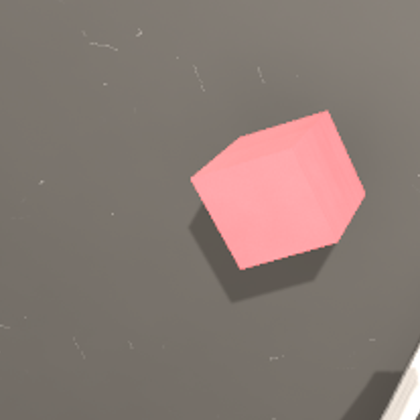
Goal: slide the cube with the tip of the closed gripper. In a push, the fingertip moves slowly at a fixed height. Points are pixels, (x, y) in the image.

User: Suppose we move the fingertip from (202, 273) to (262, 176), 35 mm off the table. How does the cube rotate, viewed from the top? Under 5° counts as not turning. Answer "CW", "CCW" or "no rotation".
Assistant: CW
